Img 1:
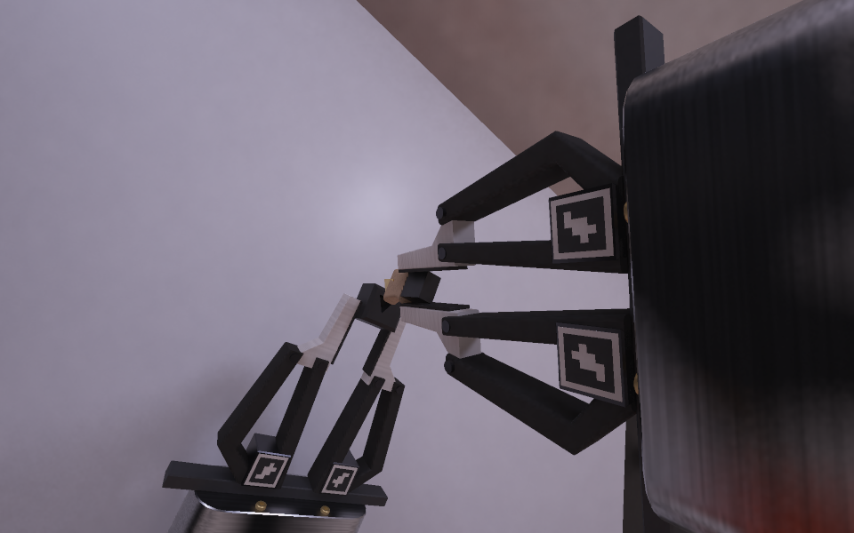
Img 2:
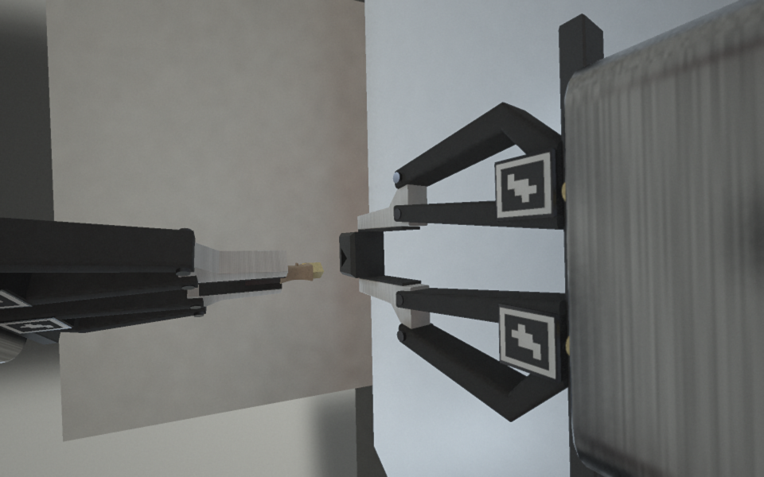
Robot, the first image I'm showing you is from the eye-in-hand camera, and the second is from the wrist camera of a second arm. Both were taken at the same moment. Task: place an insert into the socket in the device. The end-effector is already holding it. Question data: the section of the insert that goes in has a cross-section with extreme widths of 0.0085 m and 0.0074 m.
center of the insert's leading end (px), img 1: (388, 286)
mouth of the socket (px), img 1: (385, 303)
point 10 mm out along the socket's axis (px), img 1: (394, 304)
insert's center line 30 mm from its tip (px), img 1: (420, 287)
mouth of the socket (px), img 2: (343, 257)
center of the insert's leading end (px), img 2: (321, 270)
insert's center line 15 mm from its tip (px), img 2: (292, 272)
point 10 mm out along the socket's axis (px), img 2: (324, 258)
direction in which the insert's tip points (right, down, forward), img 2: [0.90, -0.02, 0.44]
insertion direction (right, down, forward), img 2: [0.90, -0.02, 0.44]
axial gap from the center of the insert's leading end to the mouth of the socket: 9.6 mm
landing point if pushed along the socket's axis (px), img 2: (339, 269)
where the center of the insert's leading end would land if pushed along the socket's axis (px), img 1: (380, 286)

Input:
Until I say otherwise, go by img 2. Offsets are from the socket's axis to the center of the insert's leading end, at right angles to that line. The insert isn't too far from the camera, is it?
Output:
Yes, it is.

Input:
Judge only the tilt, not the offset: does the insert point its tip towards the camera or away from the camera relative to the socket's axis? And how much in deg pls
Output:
0 degrees

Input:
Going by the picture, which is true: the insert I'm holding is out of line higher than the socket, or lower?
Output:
lower

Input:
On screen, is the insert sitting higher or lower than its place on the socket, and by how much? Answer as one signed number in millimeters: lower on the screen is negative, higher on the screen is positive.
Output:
-6.0 mm

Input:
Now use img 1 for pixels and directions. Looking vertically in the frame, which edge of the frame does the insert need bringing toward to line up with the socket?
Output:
The bottom edge

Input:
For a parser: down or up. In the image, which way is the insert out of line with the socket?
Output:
up
